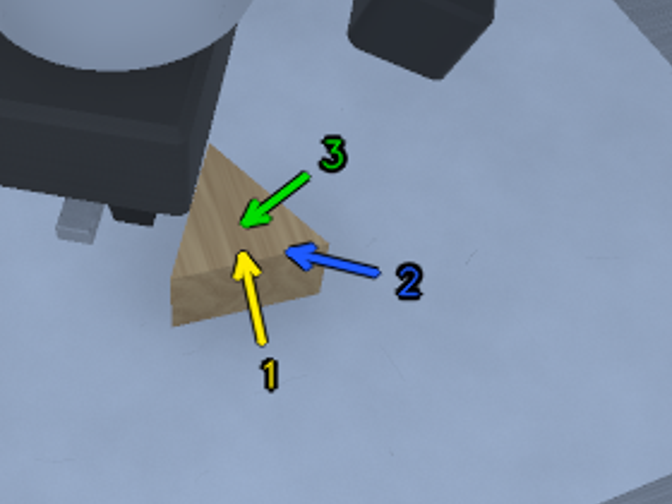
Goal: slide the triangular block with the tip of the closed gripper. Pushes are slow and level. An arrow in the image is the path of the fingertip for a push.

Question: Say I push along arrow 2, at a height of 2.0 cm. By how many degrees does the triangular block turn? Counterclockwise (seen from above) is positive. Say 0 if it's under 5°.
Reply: 0

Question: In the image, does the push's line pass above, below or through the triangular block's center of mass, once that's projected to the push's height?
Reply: Through it

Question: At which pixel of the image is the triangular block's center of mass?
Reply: (234, 246)

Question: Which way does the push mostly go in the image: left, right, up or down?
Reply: left

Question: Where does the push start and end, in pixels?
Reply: From (375, 273) to (291, 252)
